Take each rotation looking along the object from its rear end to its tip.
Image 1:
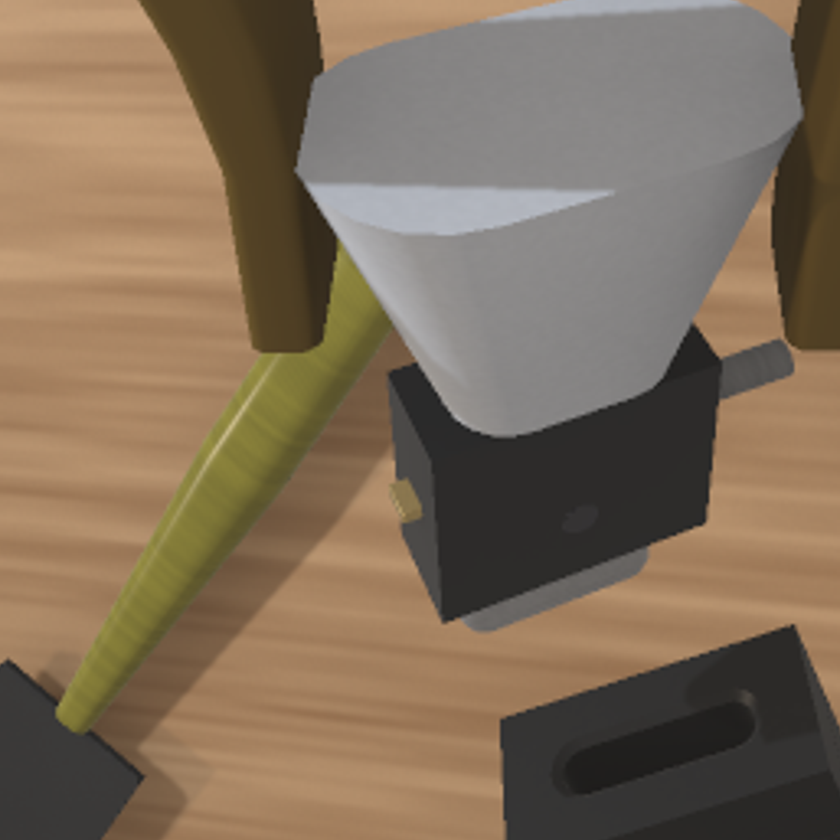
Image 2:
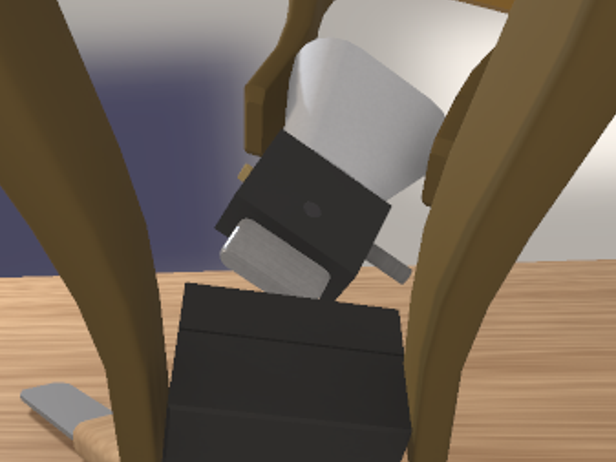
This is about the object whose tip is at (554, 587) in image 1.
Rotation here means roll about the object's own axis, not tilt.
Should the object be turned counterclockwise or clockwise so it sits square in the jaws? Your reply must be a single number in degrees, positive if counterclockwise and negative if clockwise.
-24

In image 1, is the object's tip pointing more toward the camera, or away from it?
away

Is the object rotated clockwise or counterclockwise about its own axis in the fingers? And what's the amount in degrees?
24° counterclockwise
